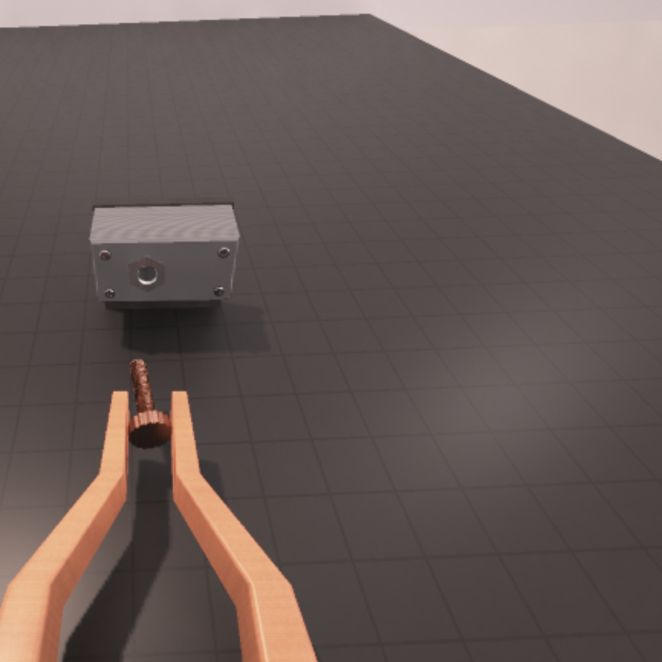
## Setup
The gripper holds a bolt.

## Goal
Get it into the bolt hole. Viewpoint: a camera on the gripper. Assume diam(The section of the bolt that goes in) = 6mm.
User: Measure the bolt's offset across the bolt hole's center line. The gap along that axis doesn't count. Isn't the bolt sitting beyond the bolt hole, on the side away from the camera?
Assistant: Yes

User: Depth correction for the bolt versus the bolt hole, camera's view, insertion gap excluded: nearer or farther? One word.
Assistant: nearer

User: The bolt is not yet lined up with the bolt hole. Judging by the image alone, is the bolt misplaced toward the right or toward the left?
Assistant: Toward the left

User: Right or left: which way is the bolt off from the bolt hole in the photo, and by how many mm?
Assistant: Left, 3 mm

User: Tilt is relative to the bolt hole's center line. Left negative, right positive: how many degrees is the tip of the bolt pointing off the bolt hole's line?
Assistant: -9°

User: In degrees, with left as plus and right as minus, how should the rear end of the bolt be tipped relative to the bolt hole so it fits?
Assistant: +9°
